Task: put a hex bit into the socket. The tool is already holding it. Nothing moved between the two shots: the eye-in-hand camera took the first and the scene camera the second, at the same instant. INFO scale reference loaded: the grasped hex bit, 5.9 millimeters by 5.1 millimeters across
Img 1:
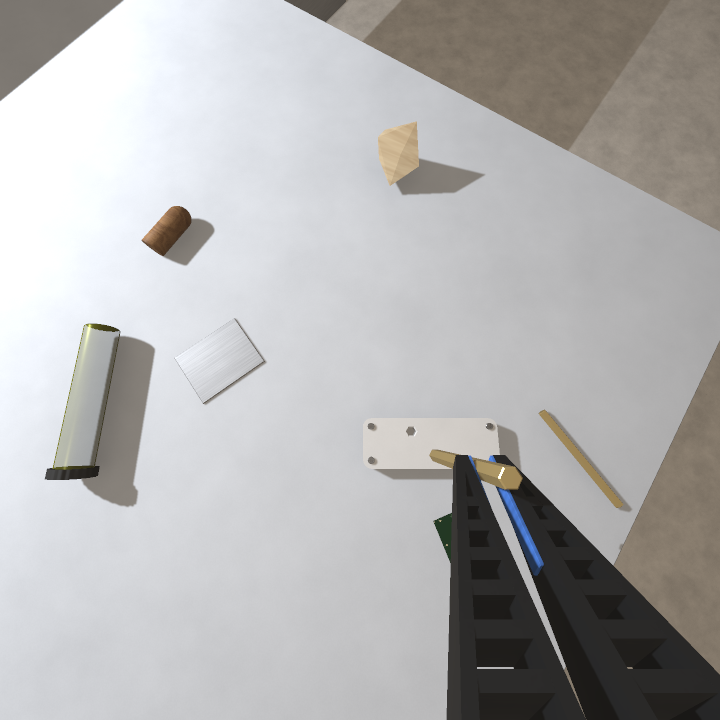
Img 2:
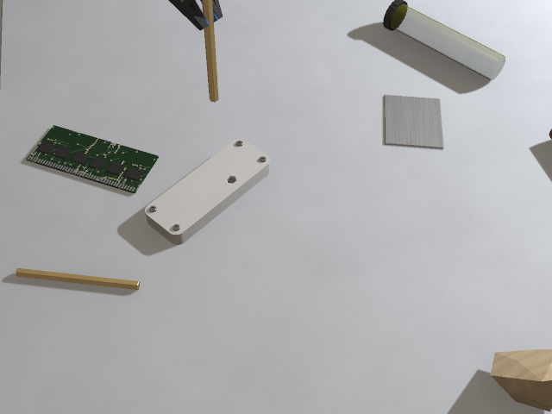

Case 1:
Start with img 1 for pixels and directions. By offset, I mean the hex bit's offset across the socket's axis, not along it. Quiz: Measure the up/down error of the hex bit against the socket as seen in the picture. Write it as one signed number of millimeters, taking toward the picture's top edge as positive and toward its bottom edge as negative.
-11.2 mm
